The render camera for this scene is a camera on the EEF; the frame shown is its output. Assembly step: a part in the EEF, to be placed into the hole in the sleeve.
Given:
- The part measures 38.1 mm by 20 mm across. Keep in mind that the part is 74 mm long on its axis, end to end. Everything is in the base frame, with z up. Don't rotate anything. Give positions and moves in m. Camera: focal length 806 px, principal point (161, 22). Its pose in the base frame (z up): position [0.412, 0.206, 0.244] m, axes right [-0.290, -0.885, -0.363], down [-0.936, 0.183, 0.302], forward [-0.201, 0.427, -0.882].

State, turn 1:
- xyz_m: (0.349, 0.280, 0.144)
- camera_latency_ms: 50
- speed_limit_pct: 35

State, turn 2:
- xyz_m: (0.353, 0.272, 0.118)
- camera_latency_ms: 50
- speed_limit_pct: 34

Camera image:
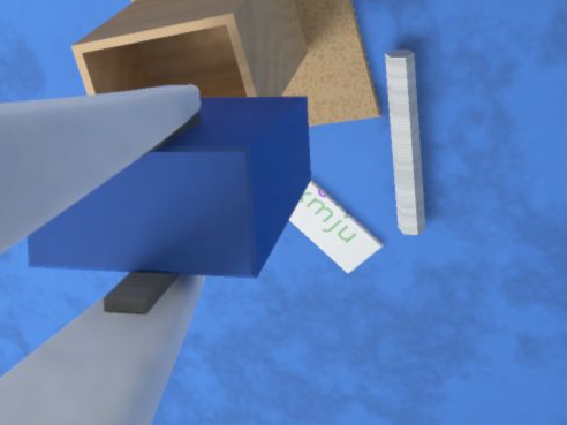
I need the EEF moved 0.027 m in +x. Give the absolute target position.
(0.380, 0.272, 0.118)
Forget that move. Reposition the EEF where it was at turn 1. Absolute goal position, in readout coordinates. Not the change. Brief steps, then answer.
Now at (0.353, 0.272, 0.118)
Move by (-0.004, 0.008, 0.026)
x: 0.353 - 0.004 = 0.349
y: 0.272 + 0.008 = 0.280
z: 0.118 + 0.026 = 0.144
=> (0.349, 0.280, 0.144)
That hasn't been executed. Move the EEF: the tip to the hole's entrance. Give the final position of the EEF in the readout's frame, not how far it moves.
(0.365, 0.293, 0.103)
